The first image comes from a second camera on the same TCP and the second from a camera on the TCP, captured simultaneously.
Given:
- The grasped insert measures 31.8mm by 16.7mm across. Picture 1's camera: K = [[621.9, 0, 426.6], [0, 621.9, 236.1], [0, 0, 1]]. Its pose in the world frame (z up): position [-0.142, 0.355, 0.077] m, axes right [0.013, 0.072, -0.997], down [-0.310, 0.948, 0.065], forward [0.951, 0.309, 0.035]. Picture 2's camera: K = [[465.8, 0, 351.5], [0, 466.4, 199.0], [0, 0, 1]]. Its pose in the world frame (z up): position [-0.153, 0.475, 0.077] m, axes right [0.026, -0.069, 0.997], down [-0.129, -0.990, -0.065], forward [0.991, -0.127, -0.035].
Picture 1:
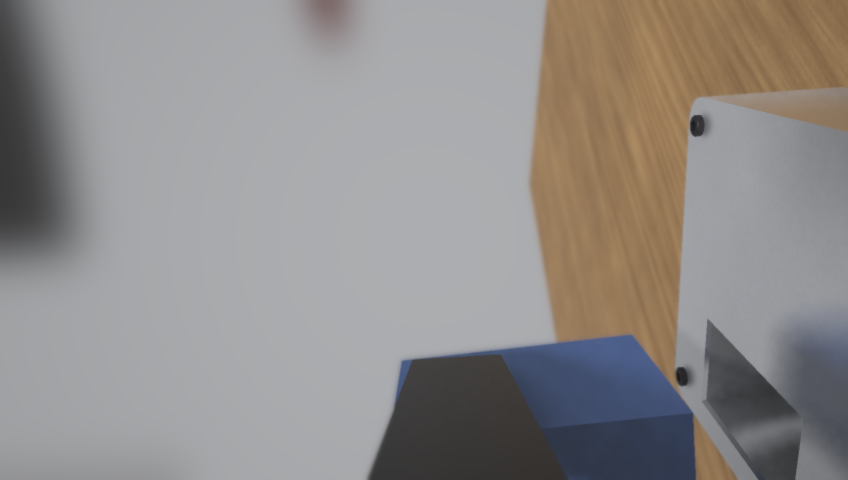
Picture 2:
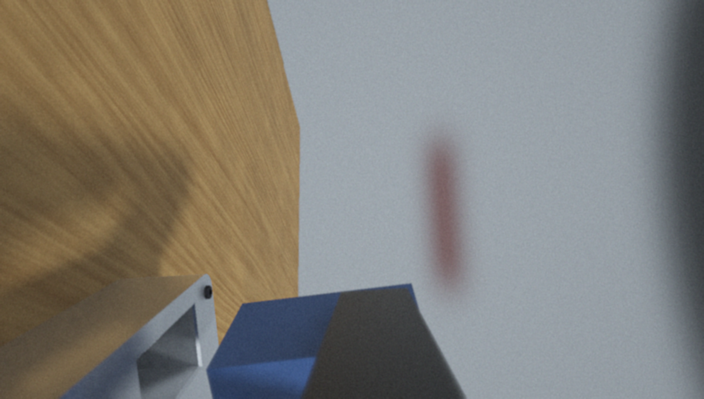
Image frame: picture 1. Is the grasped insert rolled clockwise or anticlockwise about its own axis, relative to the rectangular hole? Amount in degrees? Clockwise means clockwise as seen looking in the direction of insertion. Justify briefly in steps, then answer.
Across its leading end, its midline runs from [658, 367] to [663, 452]
Matched to the rectangular hole, that would run from [659, 370] to [661, 449]
So it's rolled about 5° anticlockwise
Final answer: anticlockwise, 5°
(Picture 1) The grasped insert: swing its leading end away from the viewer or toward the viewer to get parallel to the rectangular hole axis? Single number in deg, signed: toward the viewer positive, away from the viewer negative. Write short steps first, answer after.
If it were straight, the grasped insert would be seen about 73° from end-on
It's seen about 75° from end-on
Its rear end leans 75 - 73 = 2° away from the viewer, so its leading end points toward the viewer
Final answer: -2
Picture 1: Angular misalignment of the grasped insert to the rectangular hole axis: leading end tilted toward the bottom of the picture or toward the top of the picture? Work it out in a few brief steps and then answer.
Leading end at [660, 410]
20 mm back along its center line: [549, 422]
If it were straight, that would be at [548, 417]
The difference has a component of 5.7 px toward the bottom of the picture
At about 5.78 px/mm, that's 5.7 / 5.78 = 1.0 mm
Its rear end leans asin(1.0 / 20) = 3° that way, so its leading end points toward the top of the picture
Final answer: up
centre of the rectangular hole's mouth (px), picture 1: [743, 408]
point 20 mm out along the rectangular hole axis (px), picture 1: [630, 414]
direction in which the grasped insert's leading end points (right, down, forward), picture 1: [0.99, -0.12, -0.06]
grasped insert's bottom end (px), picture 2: [233, 362]
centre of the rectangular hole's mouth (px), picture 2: [174, 363]
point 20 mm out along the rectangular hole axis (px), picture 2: [254, 359]
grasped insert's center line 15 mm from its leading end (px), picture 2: [292, 355]
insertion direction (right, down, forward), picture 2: [-1.00, 0.06, 0.03]
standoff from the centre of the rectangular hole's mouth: 14.7 mm
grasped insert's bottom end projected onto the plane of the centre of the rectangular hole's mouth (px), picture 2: [174, 365]
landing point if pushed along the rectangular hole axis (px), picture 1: [744, 406]
